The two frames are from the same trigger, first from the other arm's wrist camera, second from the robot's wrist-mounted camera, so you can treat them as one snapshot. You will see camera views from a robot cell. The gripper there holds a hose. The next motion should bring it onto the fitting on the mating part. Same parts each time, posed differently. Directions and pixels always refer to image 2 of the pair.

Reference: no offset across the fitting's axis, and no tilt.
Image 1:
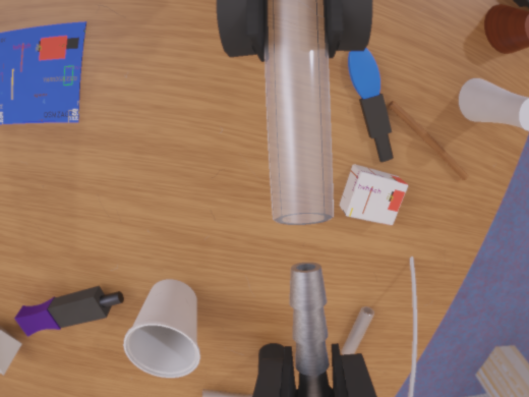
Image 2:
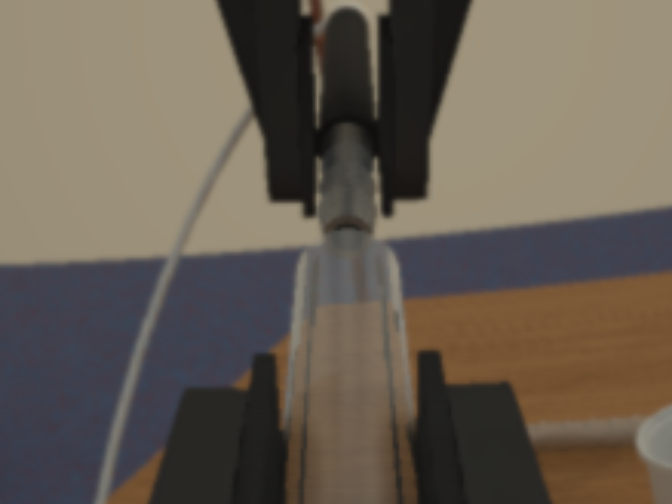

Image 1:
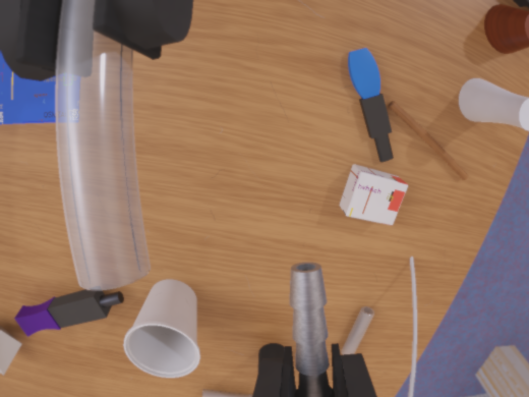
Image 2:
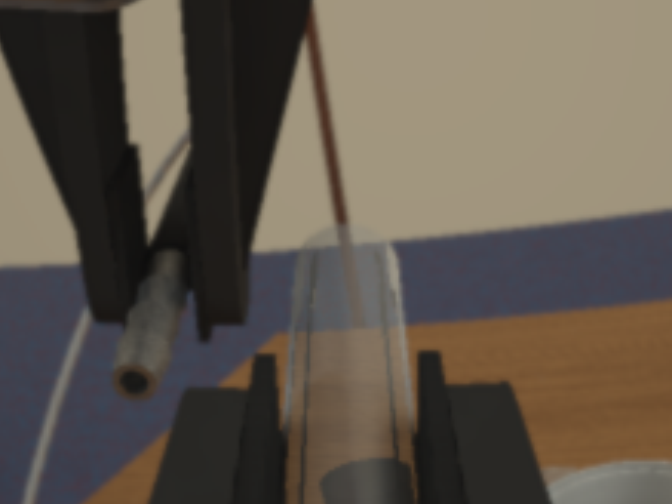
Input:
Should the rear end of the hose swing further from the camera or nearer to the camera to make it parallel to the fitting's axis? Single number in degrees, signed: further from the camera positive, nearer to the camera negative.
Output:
-1

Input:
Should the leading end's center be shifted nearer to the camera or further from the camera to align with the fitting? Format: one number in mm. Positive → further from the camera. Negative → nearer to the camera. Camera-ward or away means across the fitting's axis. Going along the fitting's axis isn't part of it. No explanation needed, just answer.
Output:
23
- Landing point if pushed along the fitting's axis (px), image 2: [346, 240]
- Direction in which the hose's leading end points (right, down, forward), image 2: [-0.06, -0.24, 0.97]

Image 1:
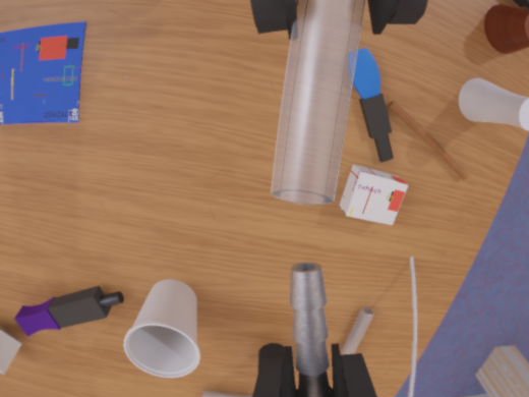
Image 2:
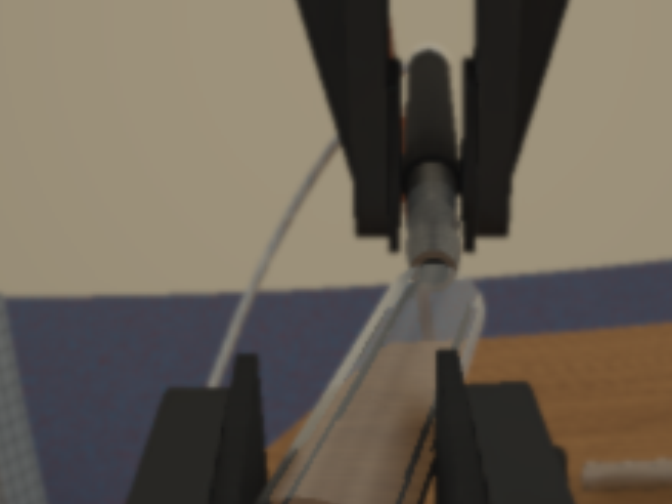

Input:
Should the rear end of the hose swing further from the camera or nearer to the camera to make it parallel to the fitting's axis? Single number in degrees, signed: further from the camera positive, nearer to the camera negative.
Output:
6

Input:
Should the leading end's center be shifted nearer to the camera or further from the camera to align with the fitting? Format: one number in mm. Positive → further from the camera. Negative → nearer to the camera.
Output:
1
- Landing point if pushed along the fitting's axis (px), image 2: [433, 260]
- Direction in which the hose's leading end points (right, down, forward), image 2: [0.18, -0.08, 0.98]

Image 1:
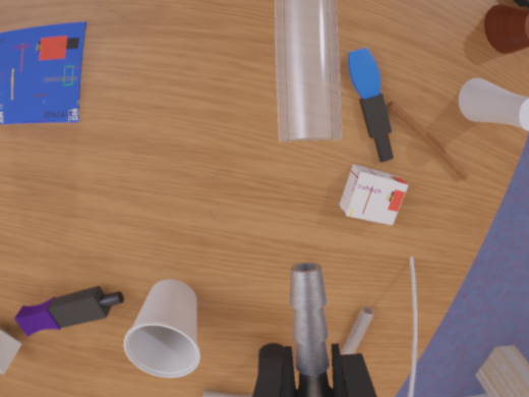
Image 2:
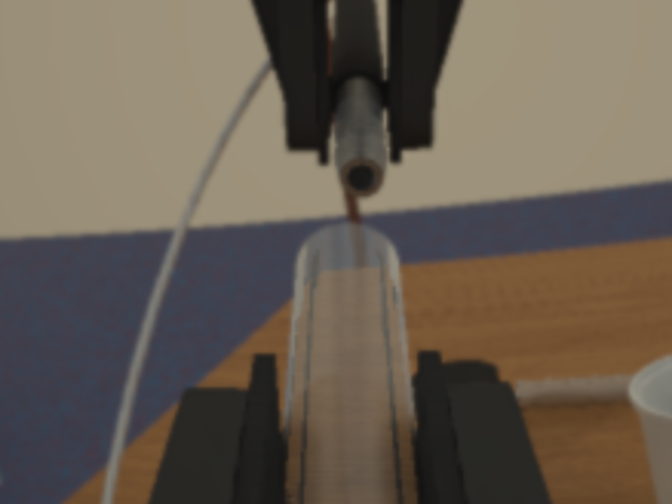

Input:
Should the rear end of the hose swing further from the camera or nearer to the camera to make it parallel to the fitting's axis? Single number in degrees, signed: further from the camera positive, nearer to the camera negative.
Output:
0

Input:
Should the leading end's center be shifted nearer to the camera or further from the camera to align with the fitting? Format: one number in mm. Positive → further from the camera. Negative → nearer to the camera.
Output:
0
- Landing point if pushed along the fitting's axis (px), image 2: [347, 181]
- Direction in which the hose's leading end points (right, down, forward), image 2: [-0.06, -0.25, 0.97]

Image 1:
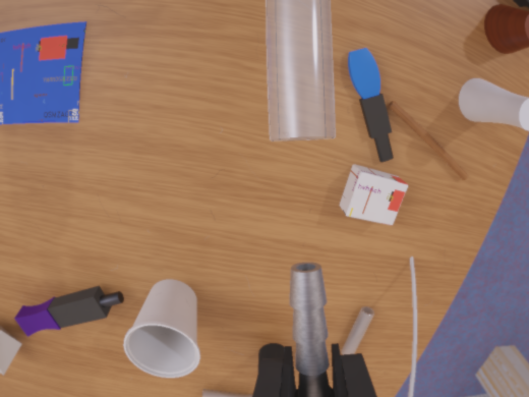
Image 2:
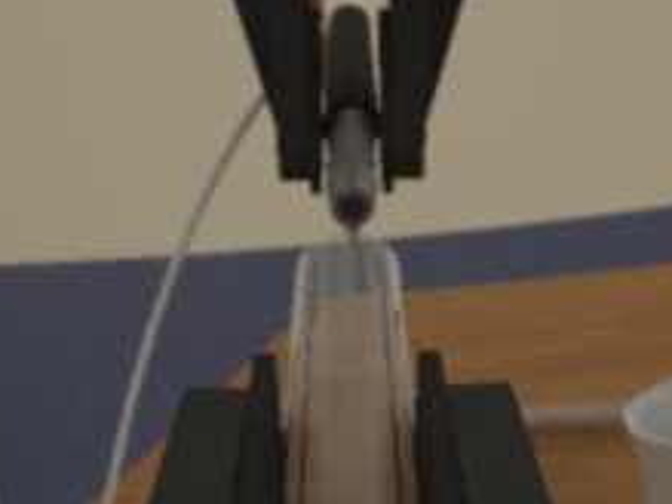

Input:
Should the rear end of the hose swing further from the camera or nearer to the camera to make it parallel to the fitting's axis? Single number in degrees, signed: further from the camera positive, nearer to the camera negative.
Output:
0

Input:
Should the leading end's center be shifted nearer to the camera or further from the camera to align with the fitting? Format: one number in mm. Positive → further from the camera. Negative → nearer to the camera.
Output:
2
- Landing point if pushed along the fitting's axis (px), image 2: [347, 191]
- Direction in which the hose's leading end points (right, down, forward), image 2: [-0.06, -0.22, 0.97]

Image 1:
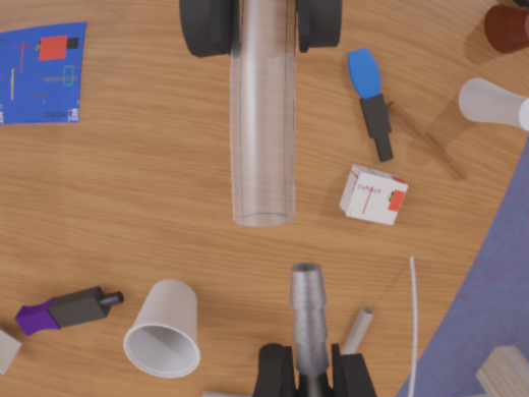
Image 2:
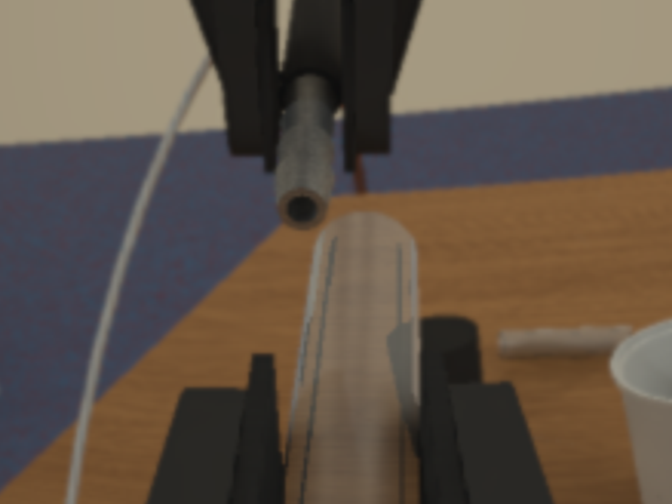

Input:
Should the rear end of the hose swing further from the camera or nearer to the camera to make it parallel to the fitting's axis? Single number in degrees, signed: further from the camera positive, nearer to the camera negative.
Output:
3
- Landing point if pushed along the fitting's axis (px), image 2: [363, 210]
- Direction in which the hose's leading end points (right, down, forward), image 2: [-0.01, -0.29, 0.96]
